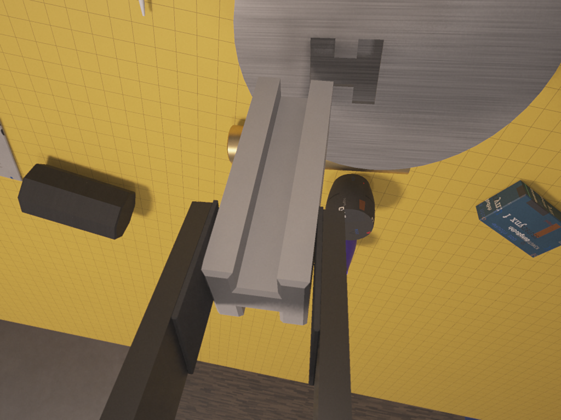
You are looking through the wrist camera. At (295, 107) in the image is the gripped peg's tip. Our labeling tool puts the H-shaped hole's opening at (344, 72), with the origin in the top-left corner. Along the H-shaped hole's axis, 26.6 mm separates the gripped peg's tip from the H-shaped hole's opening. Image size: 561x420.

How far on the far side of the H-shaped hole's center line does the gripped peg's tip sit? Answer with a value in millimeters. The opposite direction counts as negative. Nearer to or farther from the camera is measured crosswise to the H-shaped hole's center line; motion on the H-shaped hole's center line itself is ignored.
3.2

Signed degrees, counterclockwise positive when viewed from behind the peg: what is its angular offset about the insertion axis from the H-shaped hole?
-1.6

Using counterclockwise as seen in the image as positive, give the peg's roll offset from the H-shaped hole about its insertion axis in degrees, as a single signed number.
-1.6

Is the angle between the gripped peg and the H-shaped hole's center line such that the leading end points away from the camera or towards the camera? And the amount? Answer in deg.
Towards, 6.9°

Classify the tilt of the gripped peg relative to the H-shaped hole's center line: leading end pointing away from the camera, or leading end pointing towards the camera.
Towards

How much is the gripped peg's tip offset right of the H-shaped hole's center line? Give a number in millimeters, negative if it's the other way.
-17.4

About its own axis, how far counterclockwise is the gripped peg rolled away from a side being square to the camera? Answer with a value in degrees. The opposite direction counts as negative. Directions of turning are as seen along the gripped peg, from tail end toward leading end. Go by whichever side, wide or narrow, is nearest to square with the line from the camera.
8.7

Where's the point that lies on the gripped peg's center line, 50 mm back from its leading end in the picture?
(276, 207)

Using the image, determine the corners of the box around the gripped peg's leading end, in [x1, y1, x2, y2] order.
[262, 78, 330, 133]

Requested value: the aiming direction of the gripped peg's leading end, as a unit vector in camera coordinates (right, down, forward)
[0.15, -0.80, 0.58]

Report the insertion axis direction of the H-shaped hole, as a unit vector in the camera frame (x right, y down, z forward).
[0.15, -0.72, 0.68]

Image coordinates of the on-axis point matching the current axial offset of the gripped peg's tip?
(341, 106)

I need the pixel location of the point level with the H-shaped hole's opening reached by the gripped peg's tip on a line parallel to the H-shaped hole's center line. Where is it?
(303, 73)
